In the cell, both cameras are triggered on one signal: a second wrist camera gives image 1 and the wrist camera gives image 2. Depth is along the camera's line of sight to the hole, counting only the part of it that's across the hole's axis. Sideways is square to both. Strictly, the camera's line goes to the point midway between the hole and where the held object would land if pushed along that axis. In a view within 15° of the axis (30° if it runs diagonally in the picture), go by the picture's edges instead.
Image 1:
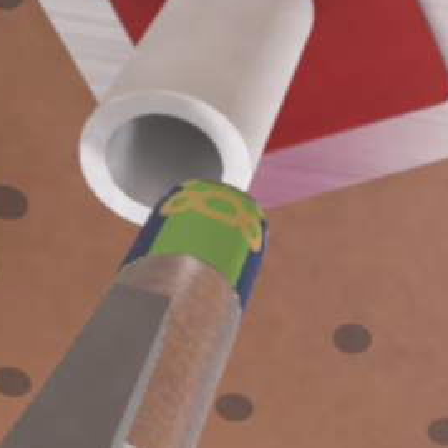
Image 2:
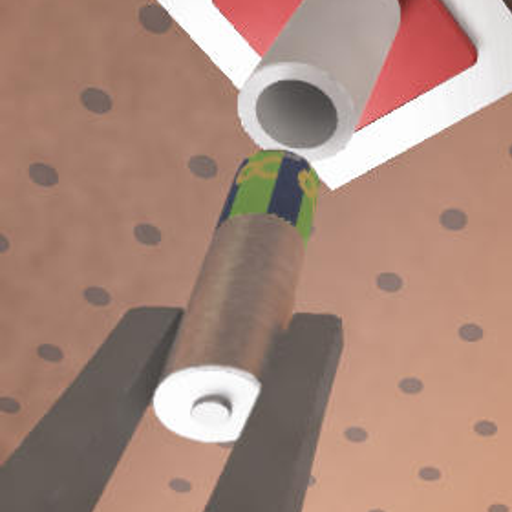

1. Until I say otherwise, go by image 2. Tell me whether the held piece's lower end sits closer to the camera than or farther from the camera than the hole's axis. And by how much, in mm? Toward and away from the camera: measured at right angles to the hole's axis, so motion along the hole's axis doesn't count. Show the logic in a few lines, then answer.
Image 2: tip at x=278, y=181, hole at x=296, y=115
Image 1: tip at x=209, y=230, hole at x=164, y=163
Let g be the gap along the axis, d the offset away from image 2's camera, and s the offset to the right in image 2
s ≈ 2.6 mm
In image 2 it looks 11.9 mm out along the axis: 0.56 g + 0.83 d - 0.01 s = 11.9
In image 1 it looks 8.4 mm across the axis (right is positive): 0.97 d + 0.26 s = 8.4
Solving: g = 9.5 mm, d = 8.0 mm
So: farther, 8.0 mm
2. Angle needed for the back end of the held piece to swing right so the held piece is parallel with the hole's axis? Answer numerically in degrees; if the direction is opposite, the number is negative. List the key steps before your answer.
Tip at x=278, y=181
50 mm back along its center line: x=212, y=406
If it were straight, that would be at x=160, y=406
The difference has a component of 46.4 px right
At about 8.2 px/mm, that's 46.4 / 8.2 = 5.7 mm
Its back end leans asin(5.7 / 50) = 7° that way, so its tip points left
So: -7
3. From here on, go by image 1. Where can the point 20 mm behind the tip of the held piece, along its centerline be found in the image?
x=170, y=317
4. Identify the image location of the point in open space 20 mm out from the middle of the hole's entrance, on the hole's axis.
x=116, y=256
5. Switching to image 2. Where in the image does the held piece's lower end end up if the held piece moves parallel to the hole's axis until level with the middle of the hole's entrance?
x=293, y=152
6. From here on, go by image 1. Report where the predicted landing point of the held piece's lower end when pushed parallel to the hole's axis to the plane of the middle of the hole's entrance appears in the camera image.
x=227, y=188
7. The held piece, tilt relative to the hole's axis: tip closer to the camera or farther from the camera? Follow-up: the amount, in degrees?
farther, 7°
